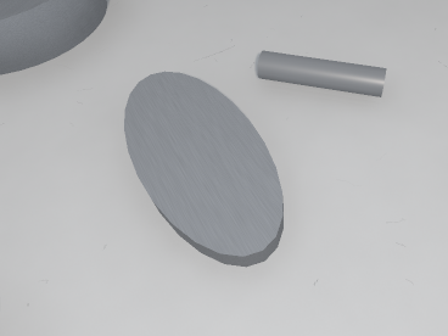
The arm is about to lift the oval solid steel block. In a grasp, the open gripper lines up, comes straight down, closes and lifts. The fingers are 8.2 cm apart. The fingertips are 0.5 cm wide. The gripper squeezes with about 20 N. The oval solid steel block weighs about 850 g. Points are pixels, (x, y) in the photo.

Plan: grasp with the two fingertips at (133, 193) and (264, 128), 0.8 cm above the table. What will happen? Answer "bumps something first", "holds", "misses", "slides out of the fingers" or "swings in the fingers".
holds
